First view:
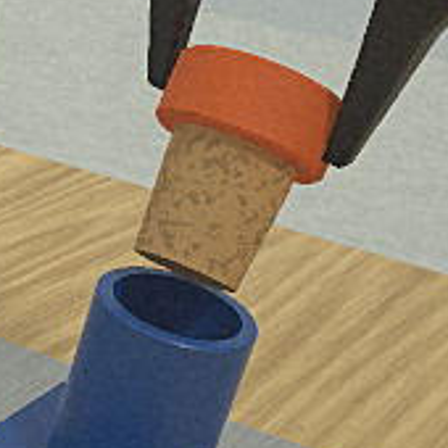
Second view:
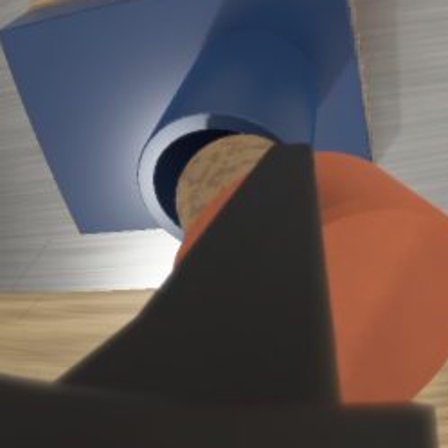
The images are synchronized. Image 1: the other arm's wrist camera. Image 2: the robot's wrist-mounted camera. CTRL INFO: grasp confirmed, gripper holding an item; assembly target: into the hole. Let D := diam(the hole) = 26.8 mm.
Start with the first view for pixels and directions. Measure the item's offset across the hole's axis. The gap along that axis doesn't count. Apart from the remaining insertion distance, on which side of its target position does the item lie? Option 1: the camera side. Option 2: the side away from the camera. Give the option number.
2
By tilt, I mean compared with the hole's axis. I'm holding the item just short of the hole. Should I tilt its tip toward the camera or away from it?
Away from the camera.
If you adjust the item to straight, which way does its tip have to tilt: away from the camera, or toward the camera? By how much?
Away from the camera, 28 degrees
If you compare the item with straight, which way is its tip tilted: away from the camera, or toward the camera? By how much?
Toward the camera, 28 degrees
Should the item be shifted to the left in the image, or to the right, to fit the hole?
It should be shifted to the right.
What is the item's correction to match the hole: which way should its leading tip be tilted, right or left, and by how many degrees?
Right, 5 degrees
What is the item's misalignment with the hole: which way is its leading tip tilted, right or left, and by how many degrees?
Left, 5 degrees
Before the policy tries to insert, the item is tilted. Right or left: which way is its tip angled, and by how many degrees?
Left, 5 degrees
